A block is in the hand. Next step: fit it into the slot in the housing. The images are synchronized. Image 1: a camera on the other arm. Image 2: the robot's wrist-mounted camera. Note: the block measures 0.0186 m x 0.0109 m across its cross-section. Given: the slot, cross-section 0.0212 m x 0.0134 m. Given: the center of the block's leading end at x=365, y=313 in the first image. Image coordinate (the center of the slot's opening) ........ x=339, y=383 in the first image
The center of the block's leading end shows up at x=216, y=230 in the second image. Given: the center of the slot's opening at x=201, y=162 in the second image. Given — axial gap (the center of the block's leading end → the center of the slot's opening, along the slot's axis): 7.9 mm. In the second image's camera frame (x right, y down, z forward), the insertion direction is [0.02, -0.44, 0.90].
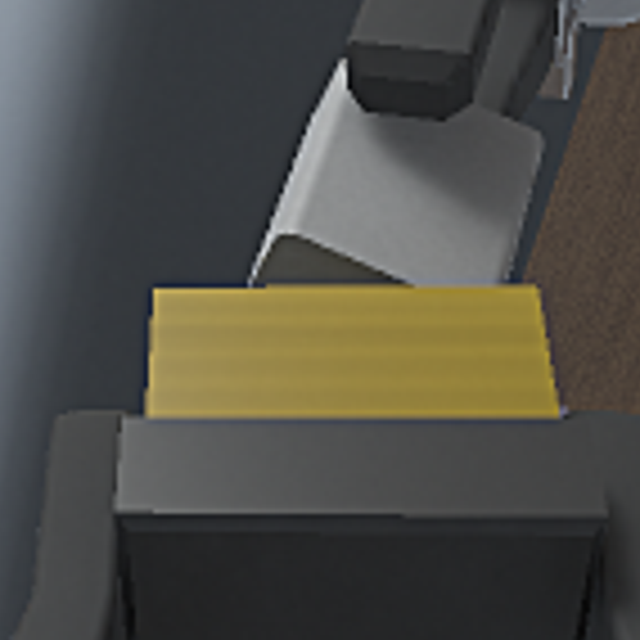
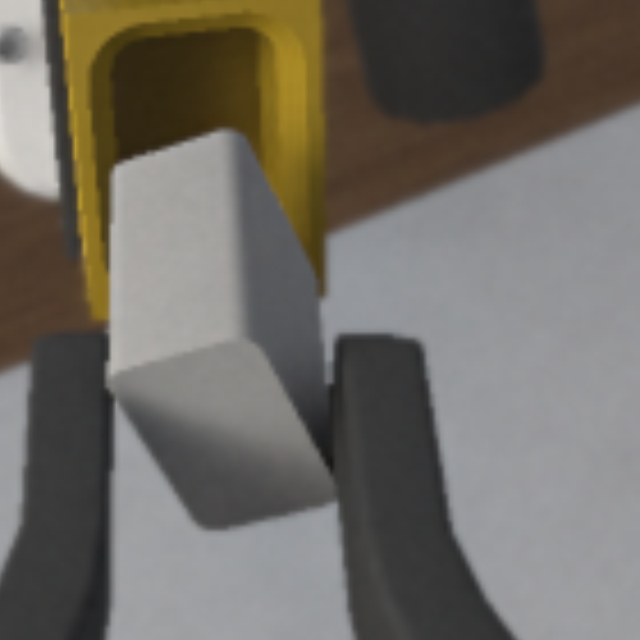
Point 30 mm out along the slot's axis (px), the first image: x=327, y=145

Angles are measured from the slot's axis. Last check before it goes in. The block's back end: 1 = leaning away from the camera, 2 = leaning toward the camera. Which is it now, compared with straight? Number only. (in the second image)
1
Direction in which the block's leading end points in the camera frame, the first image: [-0.35, 0.73, -0.59]
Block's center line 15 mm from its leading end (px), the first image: x=407, y=185
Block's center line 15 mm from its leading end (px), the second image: x=222, y=370

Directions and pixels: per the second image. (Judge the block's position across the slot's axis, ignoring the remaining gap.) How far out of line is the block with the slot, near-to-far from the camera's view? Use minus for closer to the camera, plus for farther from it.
+2.3 mm
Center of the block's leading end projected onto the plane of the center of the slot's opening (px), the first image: x=370, y=383

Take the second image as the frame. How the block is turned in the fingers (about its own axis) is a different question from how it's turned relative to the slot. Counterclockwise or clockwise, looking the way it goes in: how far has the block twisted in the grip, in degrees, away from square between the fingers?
counterclockwise, 23 degrees

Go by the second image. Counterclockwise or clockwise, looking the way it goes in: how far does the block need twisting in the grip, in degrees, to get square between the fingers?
clockwise, 23 degrees
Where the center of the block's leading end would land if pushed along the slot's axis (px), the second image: x=203, y=187
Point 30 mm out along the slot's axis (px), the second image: x=258, y=345
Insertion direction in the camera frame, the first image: [-0.09, 0.68, -0.73]

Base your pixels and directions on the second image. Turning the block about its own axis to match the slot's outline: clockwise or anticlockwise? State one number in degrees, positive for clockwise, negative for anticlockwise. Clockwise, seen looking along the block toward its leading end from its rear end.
20

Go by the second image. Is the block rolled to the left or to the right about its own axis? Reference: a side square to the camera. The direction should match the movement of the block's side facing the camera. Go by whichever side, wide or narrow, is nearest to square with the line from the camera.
Left
